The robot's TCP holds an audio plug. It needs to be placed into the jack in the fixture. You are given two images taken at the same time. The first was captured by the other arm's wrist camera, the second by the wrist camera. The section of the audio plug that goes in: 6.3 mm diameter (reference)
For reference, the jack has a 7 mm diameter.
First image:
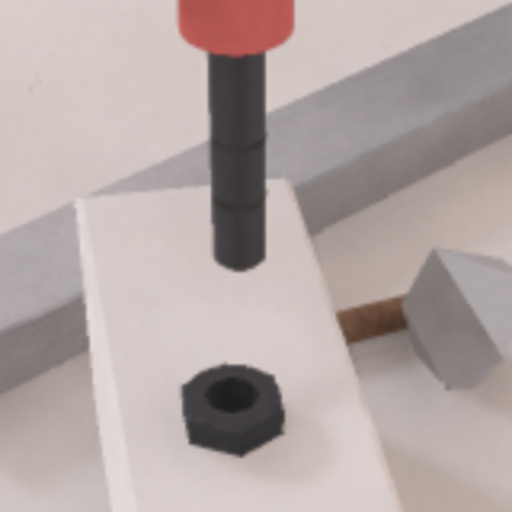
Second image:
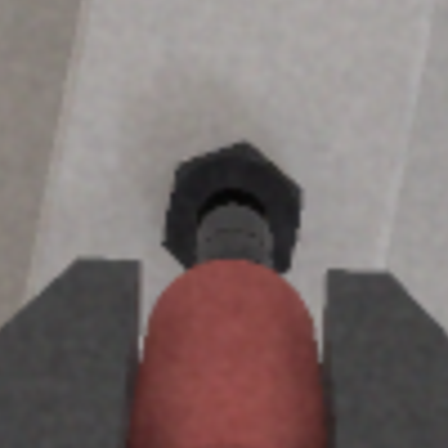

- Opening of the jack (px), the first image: (232, 395)
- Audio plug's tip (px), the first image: (239, 260)
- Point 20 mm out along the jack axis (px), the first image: (229, 270)
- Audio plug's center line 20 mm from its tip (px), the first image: (237, 111)
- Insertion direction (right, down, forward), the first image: [-0.01, 0.71, 0.70]
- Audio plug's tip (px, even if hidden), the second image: (234, 239)
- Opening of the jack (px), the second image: (232, 223)
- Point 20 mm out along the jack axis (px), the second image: (230, 279)
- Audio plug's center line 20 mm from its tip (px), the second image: (231, 306)
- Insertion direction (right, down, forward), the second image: [0.05, 0.01, 1.00]
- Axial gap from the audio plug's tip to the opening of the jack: 25 mm
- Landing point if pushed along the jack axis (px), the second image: (236, 175)
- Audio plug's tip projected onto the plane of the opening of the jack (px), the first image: (242, 418)
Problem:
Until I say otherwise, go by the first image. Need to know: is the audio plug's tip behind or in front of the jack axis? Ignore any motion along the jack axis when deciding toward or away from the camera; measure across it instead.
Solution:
In front
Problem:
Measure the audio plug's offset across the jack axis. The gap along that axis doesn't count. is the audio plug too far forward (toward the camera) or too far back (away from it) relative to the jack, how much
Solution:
too far forward, 5 mm
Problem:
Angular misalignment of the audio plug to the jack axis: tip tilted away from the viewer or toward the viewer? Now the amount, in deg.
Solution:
0°
